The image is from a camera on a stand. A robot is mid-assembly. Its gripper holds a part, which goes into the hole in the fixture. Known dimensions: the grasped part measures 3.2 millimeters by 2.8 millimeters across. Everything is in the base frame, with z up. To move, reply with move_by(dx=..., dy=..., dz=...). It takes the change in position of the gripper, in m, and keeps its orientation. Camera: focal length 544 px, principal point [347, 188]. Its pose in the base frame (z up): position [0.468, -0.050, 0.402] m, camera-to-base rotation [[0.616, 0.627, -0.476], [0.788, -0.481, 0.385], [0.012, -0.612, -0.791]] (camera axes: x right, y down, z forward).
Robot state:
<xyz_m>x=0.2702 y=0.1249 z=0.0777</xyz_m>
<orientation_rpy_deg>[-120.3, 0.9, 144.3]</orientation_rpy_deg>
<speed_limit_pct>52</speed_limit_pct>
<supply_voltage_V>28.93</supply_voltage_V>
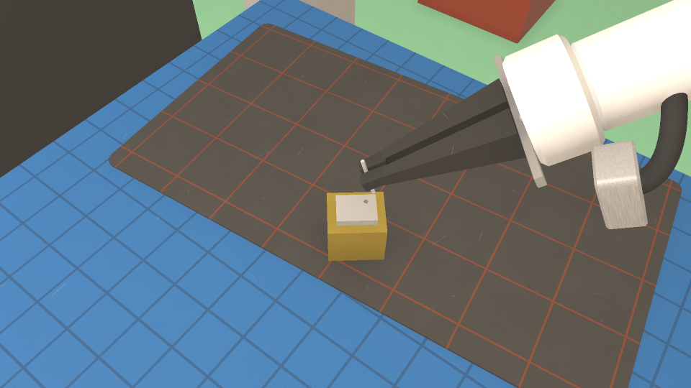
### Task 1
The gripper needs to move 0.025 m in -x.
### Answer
move_by(dx=-0.0250, dy=0.0000, dz=0.0000)
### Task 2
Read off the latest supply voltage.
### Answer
28.93 V
